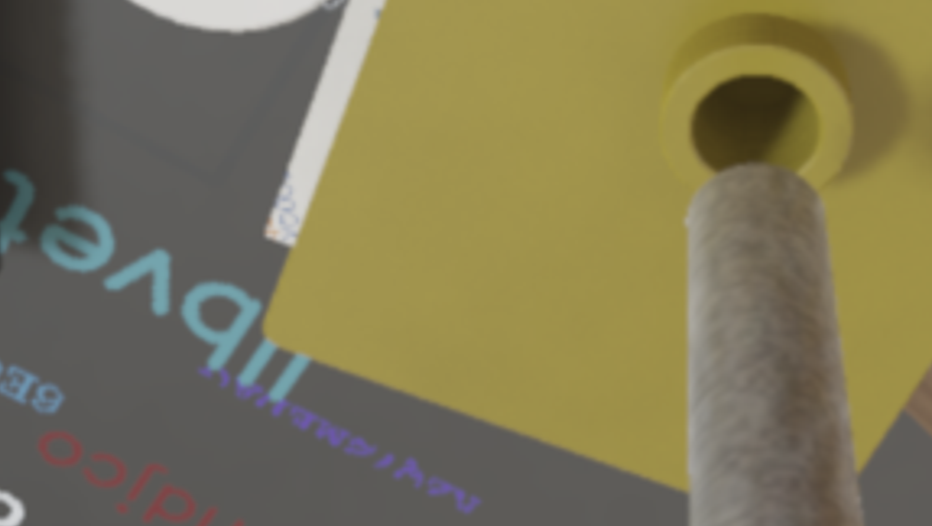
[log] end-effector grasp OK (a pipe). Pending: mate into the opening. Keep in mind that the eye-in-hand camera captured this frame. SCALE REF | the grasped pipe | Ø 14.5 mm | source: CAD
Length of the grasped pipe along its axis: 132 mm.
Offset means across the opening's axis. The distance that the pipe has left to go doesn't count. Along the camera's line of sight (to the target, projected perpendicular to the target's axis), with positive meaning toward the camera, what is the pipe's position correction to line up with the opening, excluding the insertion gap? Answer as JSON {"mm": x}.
{"mm": -1.4}
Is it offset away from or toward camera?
Toward
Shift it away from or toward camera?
Away
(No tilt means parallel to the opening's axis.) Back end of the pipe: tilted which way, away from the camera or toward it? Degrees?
Away from the camera, 2.8°
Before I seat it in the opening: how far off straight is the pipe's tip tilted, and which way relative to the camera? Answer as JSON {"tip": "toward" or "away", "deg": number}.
{"tip": "toward", "deg": 2.8}
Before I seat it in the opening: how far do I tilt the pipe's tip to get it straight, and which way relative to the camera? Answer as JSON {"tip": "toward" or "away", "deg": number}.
{"tip": "away", "deg": 2.8}
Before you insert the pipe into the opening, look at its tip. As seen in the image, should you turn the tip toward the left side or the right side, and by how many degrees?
The right side, 1.8 degrees
